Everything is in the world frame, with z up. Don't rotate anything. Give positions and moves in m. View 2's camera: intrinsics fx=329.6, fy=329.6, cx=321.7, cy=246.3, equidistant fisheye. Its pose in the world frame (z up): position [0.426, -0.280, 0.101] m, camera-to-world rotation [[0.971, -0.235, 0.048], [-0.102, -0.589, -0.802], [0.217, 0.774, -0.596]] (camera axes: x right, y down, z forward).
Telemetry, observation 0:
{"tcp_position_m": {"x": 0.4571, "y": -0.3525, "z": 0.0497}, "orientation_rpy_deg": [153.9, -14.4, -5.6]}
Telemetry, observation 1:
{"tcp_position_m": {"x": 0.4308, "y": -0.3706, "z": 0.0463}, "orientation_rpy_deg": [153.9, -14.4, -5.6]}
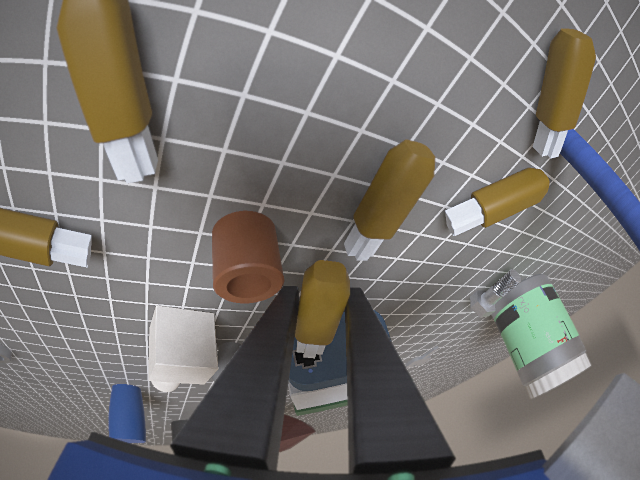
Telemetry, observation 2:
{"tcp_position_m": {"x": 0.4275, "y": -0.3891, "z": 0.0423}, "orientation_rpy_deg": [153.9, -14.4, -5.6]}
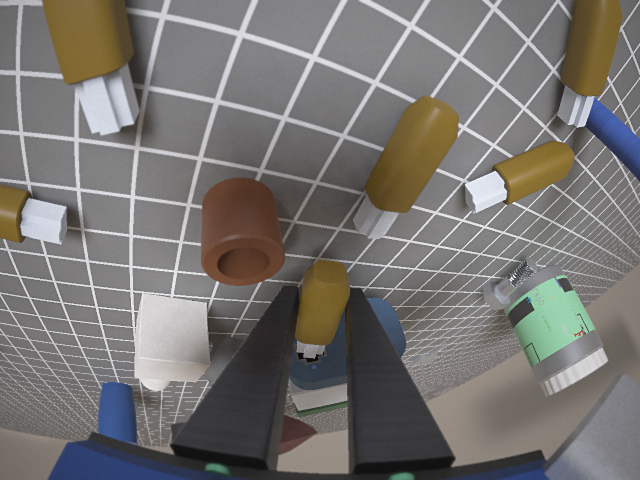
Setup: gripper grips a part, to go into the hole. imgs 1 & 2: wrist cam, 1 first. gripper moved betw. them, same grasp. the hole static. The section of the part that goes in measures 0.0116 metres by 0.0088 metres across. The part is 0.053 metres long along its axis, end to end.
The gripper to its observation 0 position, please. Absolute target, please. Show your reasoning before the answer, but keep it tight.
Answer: Now at {"x": 0.4275, "y": -0.3891, "z": 0.0423}
Move by {"x": 0.0296, "y": 0.0366, "z": 0.0074}
x: 0.4275 + 0.0296 = 0.4571
y: -0.3891 + 0.0366 = -0.3525
z: 0.0423 + 0.0074 = 0.0497
Final answer: {"x": 0.4571, "y": -0.3525, "z": 0.0497}

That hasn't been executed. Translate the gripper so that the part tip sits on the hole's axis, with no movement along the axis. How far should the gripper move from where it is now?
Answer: {"x": 0.0001, "y": 0.0000, "z": 0.0000}

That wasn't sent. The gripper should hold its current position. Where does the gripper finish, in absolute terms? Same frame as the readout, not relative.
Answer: {"x": 0.4275, "y": -0.3891, "z": 0.0423}
